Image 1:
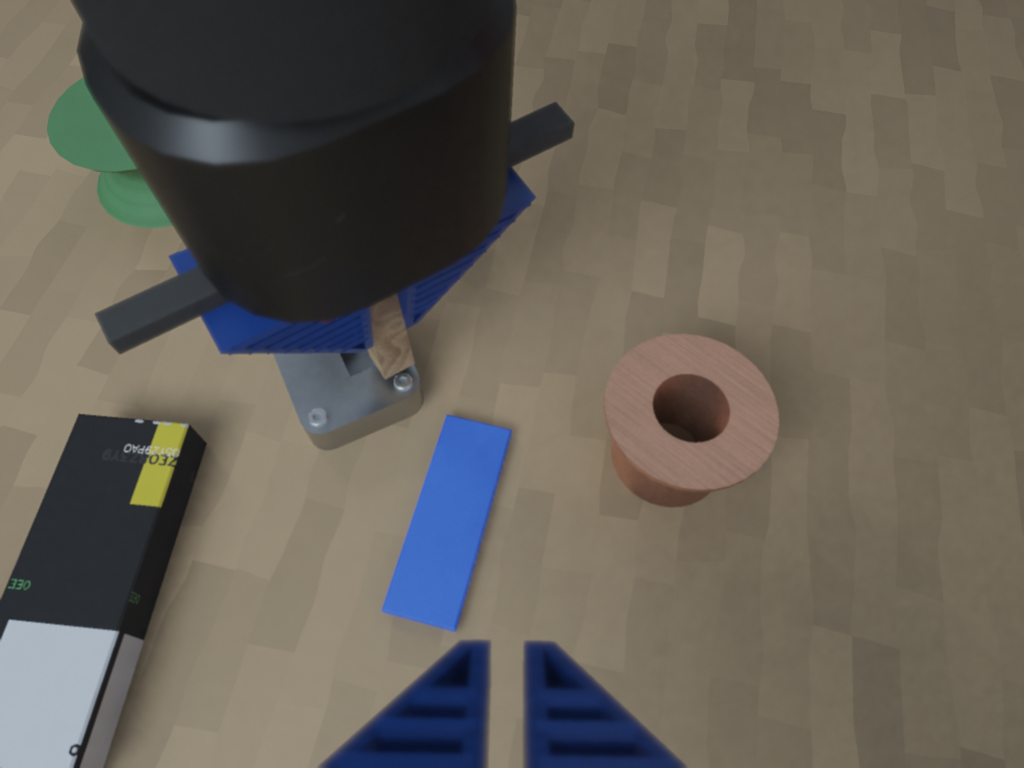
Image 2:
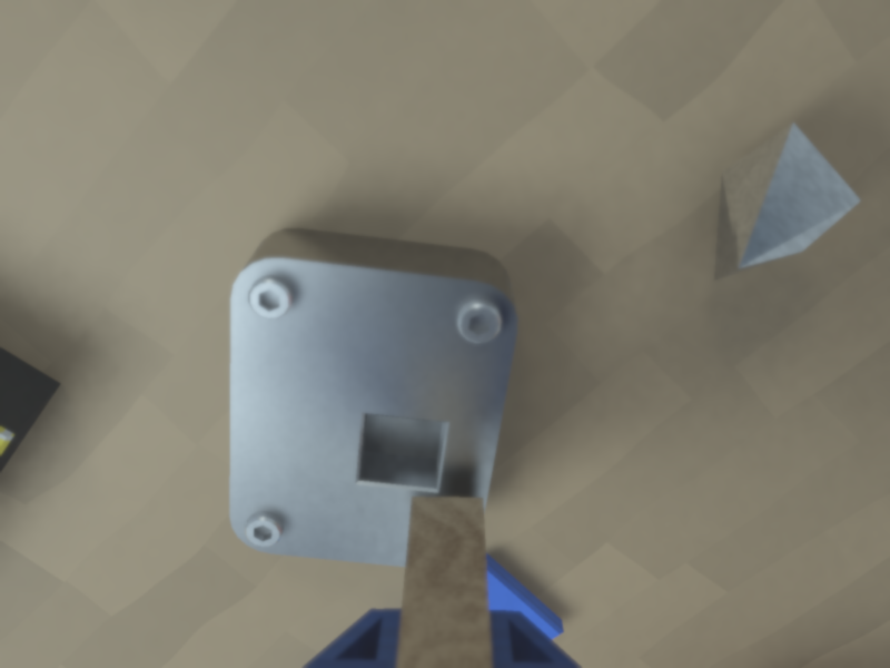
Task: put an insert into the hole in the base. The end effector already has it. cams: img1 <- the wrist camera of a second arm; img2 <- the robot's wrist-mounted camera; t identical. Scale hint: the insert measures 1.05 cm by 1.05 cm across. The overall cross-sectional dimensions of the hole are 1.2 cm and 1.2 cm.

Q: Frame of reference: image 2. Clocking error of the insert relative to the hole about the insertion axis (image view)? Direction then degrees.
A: CCW 6 deg

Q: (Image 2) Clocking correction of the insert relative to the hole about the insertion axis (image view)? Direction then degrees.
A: CW 6 deg

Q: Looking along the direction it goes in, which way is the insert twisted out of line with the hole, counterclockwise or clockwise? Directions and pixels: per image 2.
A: It's twisted 6° counterclockwise out of line.

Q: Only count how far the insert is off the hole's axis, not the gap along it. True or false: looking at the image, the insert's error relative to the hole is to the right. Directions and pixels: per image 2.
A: True

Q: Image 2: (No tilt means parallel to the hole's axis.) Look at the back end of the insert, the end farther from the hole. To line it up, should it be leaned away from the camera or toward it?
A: Away

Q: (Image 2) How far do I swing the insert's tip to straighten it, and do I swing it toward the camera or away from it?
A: 2°, toward the camera

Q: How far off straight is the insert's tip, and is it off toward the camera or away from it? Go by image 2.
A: 2°, away from the camera

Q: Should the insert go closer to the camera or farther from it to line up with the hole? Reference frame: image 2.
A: Closer
